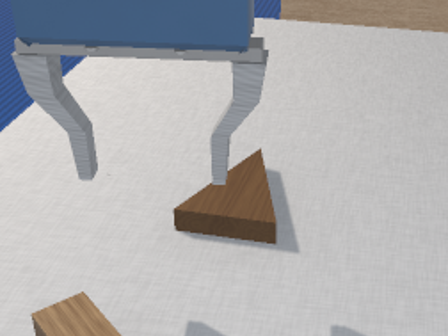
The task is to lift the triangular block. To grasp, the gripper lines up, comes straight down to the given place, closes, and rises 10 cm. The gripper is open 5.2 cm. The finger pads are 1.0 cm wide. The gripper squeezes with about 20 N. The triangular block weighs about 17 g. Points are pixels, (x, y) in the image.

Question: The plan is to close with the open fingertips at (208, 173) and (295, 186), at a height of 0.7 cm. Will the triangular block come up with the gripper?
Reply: Yes.
